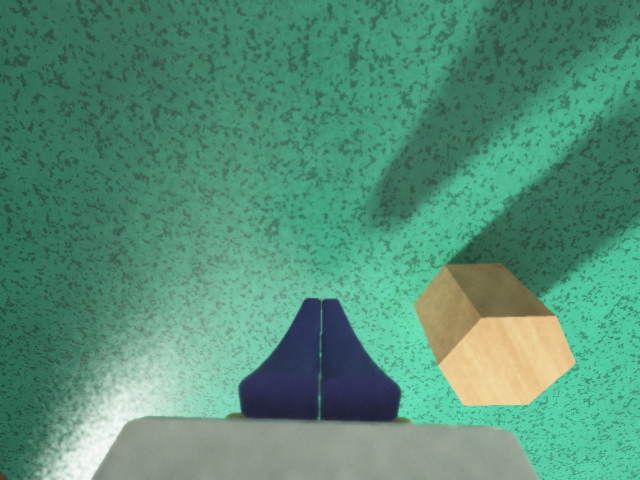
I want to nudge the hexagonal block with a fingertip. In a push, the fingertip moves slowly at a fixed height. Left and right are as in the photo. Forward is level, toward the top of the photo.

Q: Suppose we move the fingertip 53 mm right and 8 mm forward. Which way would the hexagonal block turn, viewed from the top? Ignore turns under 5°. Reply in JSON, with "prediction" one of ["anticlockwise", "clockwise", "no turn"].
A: {"prediction": "clockwise"}
